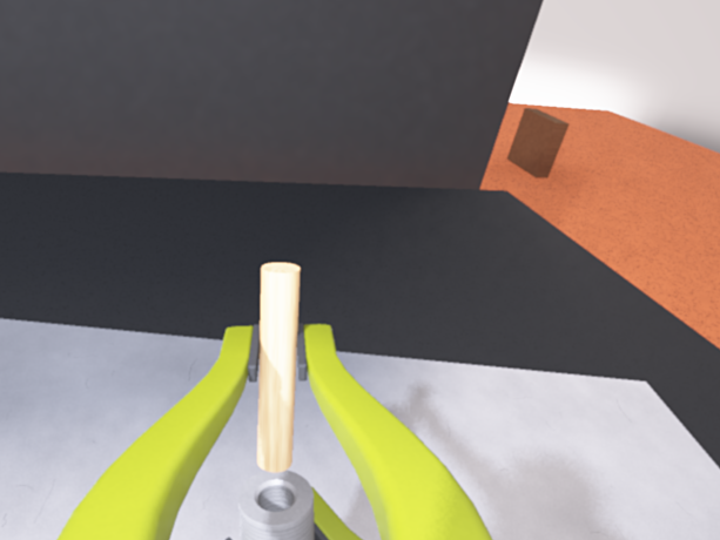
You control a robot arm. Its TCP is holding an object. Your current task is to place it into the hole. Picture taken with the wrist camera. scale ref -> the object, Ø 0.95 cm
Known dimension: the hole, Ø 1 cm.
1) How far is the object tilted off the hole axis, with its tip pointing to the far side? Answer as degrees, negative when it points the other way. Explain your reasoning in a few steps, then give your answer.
Tip at (274, 460)
50 mm back along its center line: (280, 285)
If it were straight, that would be at (267, 287)
The difference has a component of 2.2 px to the far side
At about 1.38 px/mm, that's 2.2 / 1.38 = 1.6 mm
Its back end leans asin(1.6 / 50) = 2° that way, so its tip points to the near side
Answer: -2

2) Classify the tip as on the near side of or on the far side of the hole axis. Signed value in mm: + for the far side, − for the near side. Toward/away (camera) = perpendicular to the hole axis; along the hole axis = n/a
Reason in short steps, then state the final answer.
Tip at (274, 460), hole at (275, 495)
Gap along the axis ≈ 9.4 mm
Pushed straight in, it lands at (275, 490)
Its miss has a component of 5.2 px to the far side
Scale that way ≈ 2.67 px/mm
Offset = 5.2 / 2.67 = 1.9 mm
Answer: 1.9

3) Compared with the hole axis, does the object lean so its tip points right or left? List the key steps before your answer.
Tip at (274, 460)
50 mm back along its center line: (280, 285)
If it were straight, that would be at (267, 287)
The difference has a component of 12.7 px right
At about 4.03 px/mm, that's 12.7 / 4.03 = 3.2 mm
Its back end leans asin(3.2 / 50) = 4° that way, so its tip points left
Answer: left
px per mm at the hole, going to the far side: 2.7
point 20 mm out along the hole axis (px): (273, 431)
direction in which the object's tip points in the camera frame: [-0.03, 0.97, 0.22]
